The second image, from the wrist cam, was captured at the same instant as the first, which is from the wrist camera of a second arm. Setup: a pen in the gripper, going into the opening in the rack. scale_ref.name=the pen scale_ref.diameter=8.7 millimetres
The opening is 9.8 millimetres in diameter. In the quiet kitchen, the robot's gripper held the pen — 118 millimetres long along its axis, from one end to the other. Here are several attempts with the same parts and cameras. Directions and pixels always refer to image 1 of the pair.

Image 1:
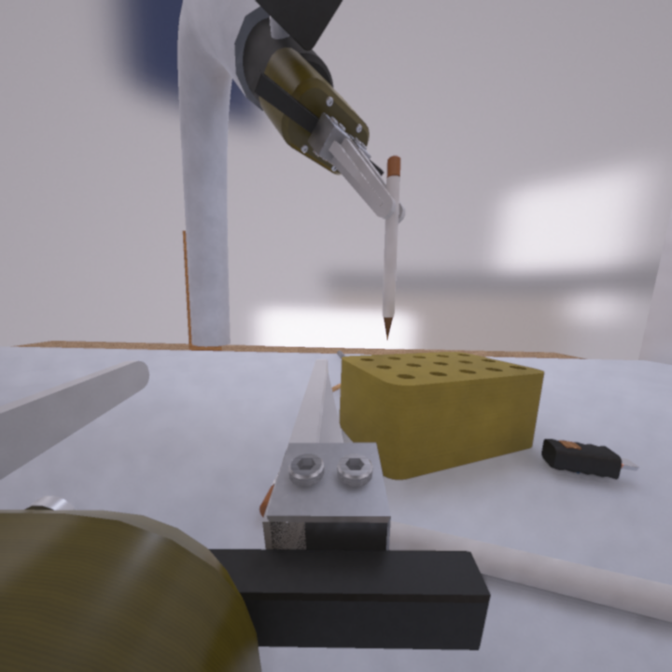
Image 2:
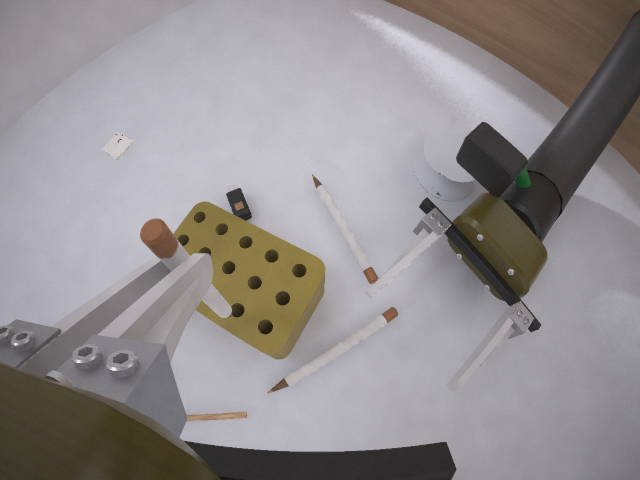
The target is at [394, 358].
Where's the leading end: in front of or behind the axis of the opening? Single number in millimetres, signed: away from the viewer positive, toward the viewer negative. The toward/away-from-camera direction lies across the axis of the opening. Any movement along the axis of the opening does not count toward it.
+4.0

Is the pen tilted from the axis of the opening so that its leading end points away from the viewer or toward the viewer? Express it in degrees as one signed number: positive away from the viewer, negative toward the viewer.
+3
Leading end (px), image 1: [387, 340]
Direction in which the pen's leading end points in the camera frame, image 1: [0.00, 0.98, 0.21]

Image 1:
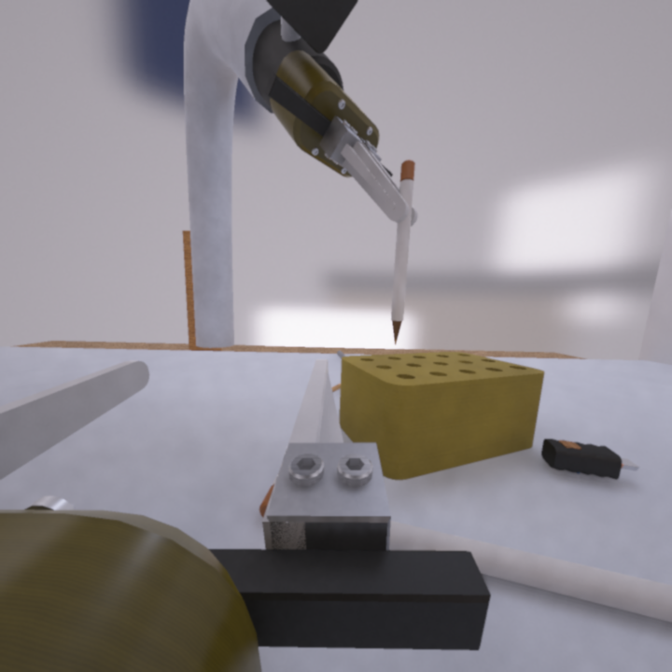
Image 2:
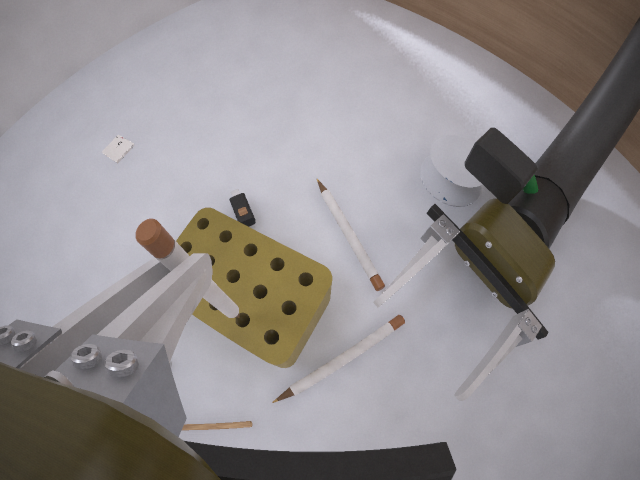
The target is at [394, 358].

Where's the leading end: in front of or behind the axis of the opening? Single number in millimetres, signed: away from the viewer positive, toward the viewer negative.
0.0

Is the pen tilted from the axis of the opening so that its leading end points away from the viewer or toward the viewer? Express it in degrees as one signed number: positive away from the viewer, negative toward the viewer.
0
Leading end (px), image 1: [395, 345]
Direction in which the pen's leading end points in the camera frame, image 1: [-0.03, 0.99, 0.16]

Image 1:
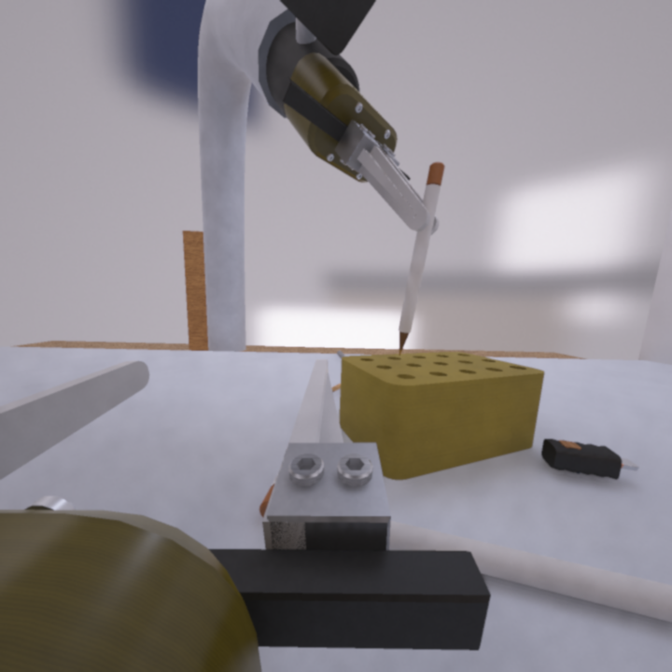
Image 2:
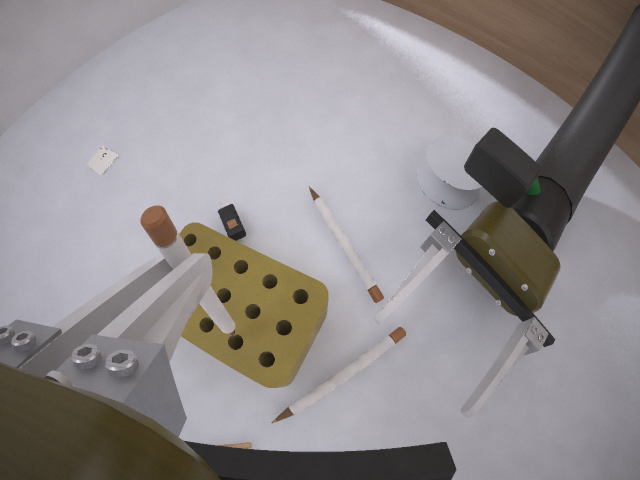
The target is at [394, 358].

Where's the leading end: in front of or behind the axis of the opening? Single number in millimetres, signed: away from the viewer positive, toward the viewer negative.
-1.8

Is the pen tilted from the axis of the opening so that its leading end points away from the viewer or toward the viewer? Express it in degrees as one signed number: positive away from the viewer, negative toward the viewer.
+5
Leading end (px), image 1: [399, 355]
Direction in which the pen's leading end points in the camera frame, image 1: [-0.13, 0.96, 0.26]

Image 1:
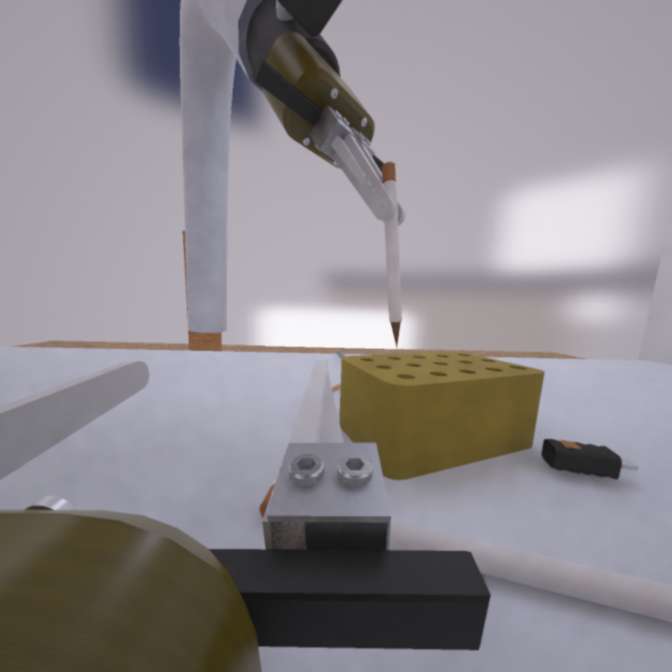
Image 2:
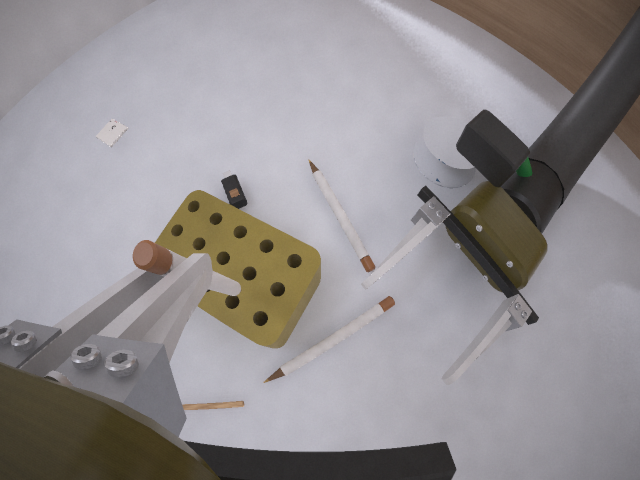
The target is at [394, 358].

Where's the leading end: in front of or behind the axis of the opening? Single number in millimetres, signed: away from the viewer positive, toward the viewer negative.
-9.4

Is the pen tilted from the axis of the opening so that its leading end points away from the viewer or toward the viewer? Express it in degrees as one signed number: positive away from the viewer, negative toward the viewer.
-3
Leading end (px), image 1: [396, 347]
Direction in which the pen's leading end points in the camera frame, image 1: [0.06, 1.00, 0.07]

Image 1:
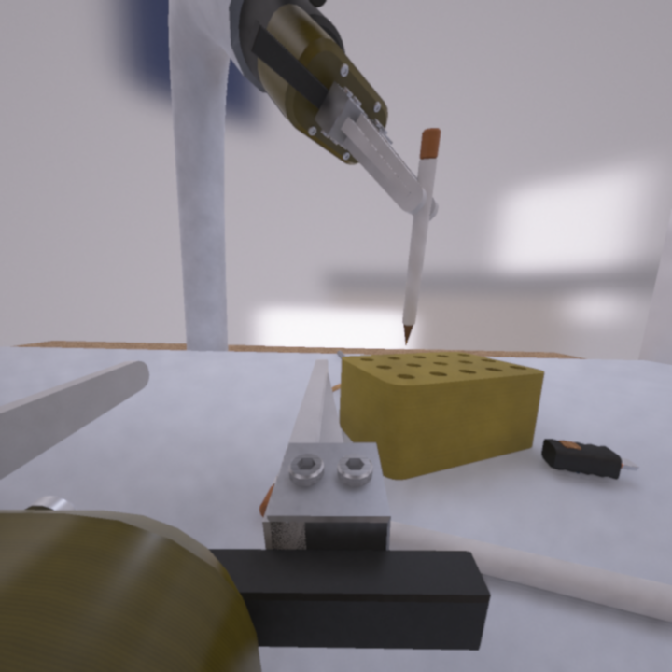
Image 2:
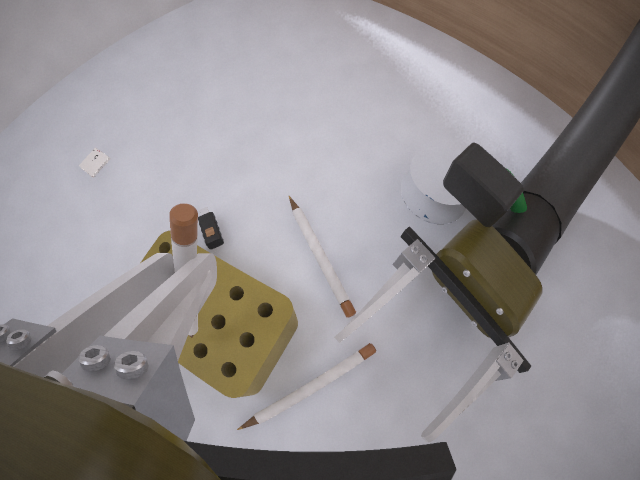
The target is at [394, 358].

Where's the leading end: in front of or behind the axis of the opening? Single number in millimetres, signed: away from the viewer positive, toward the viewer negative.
-0.6

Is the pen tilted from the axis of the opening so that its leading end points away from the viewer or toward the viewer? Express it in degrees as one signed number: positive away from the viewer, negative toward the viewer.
+22
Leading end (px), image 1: [405, 345]
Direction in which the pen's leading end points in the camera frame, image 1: [0.03, 0.86, 0.51]

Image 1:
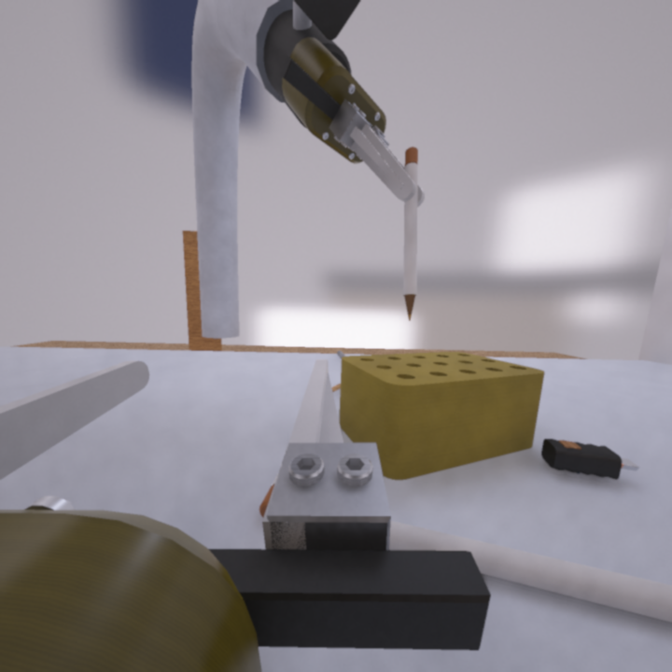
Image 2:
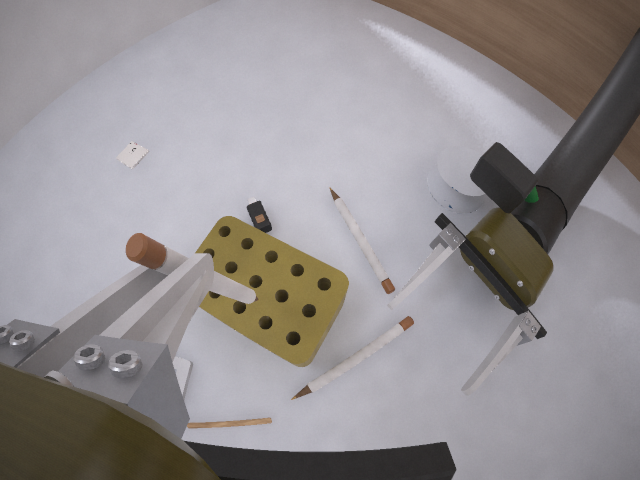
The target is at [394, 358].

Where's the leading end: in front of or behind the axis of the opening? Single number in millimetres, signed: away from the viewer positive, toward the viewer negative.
-3.4

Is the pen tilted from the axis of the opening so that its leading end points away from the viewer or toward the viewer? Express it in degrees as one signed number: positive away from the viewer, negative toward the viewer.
-10
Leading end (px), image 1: [409, 321]
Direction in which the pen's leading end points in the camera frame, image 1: [-0.02, 1.00, -0.02]
